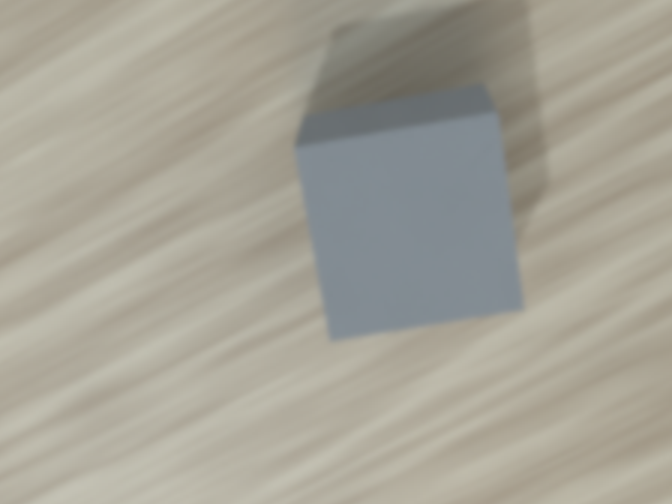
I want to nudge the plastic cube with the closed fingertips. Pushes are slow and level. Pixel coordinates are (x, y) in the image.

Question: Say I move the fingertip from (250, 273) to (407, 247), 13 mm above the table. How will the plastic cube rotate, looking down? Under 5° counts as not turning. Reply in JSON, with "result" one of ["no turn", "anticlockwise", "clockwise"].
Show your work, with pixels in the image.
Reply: In the image, it goes mostly right.
The center of mass is at (409, 208). Projected to the push's height, it's at (408, 201).
The push's line passes below the center of mass.
Pushing right, below the center of mass, turns it counterclockwise.
Answer: {"result": "anticlockwise"}
